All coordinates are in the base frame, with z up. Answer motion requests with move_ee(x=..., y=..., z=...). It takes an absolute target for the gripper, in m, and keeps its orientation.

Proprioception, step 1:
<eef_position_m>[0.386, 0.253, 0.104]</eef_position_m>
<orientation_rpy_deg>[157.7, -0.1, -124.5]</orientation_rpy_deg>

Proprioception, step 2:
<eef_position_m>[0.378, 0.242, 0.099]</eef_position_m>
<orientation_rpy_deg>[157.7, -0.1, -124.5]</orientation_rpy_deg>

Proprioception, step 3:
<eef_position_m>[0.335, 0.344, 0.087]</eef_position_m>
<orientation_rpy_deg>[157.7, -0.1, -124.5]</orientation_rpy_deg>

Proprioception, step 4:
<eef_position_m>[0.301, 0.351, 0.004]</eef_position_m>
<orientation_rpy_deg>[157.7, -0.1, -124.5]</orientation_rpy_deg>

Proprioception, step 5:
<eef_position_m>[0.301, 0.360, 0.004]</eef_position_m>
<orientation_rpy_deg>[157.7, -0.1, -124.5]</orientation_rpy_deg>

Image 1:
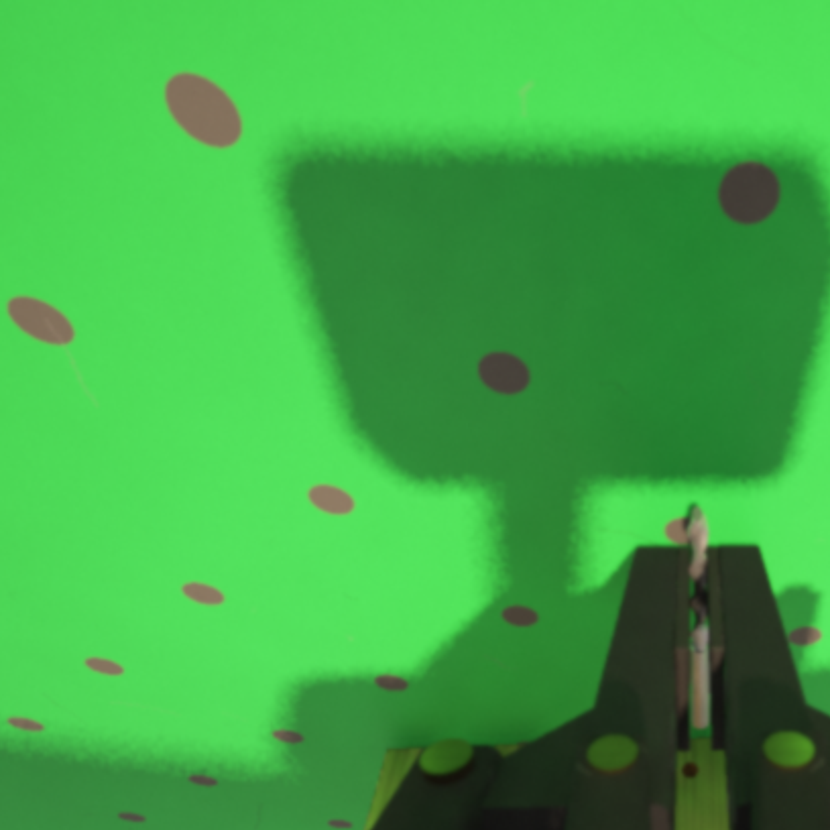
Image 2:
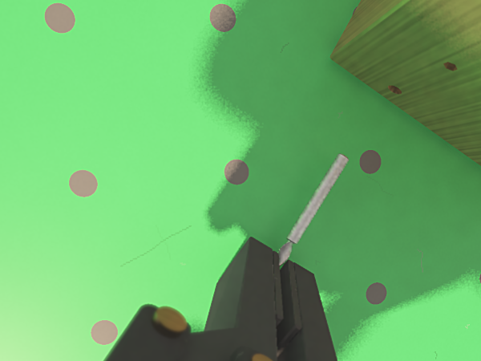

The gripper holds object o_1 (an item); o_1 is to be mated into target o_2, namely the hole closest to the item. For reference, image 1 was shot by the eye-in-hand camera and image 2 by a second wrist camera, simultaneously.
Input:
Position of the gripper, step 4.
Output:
[0.301, 0.351, 0.004]
